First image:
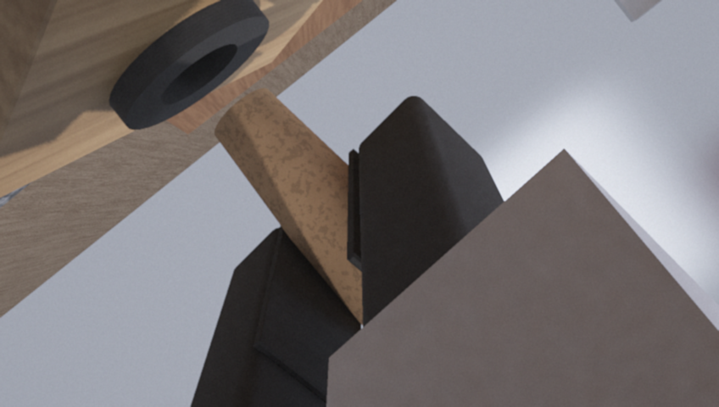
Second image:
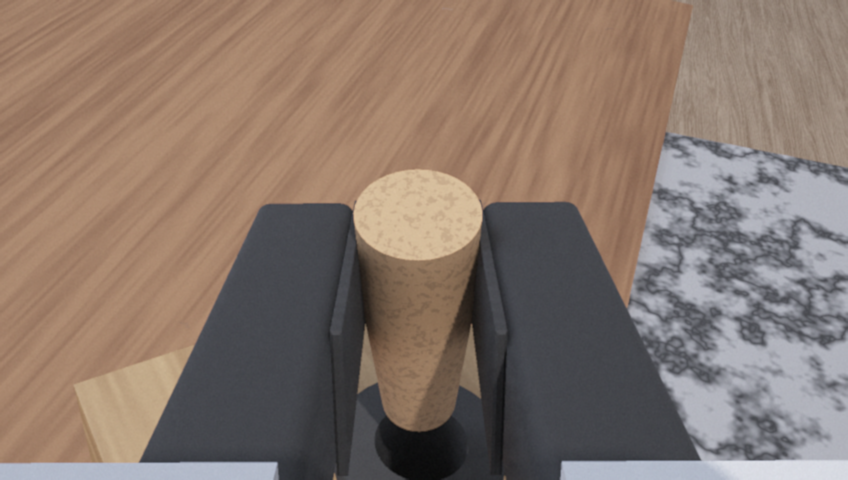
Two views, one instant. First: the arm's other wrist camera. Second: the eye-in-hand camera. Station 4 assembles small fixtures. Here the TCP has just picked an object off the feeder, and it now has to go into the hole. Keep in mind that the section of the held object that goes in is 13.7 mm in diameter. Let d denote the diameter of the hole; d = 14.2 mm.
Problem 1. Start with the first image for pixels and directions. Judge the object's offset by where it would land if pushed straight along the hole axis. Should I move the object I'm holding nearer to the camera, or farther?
I should move it nearer.
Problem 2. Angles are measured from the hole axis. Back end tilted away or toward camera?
toward
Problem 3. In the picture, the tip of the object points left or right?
left
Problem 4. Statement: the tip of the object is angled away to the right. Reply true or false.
false
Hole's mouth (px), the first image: (199,74)
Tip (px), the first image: (242,113)
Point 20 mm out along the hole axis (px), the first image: (282,180)
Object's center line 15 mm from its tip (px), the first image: (307,186)
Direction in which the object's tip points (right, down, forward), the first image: [-0.66, -0.74, 0.14]
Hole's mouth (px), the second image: (421,441)
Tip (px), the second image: (418,399)
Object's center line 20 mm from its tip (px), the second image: (418,312)
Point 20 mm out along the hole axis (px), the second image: (436,349)
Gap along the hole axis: 8.3 mm
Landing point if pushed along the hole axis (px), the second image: (413,435)
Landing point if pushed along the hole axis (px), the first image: (208,69)
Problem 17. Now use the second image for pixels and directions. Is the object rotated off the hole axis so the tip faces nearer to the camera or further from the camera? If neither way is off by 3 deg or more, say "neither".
Further
